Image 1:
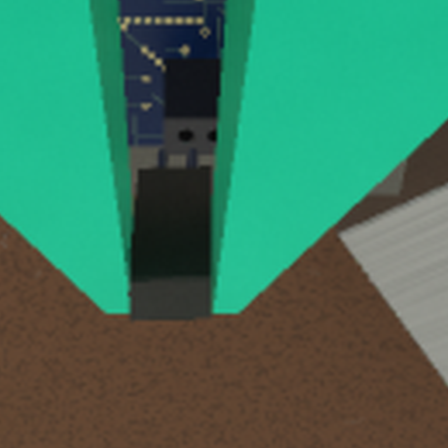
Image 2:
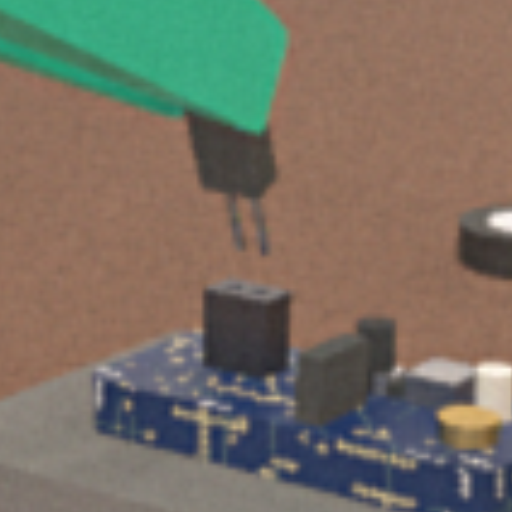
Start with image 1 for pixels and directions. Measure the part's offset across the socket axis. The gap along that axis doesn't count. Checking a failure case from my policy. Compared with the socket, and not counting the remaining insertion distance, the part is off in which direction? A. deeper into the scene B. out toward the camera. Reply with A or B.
B

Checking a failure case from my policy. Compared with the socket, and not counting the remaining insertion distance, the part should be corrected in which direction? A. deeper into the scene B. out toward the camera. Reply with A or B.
A

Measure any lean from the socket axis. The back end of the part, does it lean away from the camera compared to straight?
No

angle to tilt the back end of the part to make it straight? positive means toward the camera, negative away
-21°

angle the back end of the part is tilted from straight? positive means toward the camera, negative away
+21°

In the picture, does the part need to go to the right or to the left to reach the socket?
It needs to go to the right.
